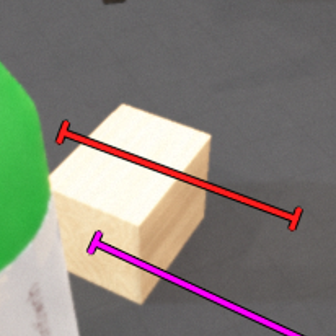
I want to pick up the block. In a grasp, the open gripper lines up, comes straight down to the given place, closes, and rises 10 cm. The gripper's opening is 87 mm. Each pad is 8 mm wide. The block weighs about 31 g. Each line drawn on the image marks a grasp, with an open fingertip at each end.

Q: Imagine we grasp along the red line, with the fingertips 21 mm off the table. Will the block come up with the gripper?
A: Yes
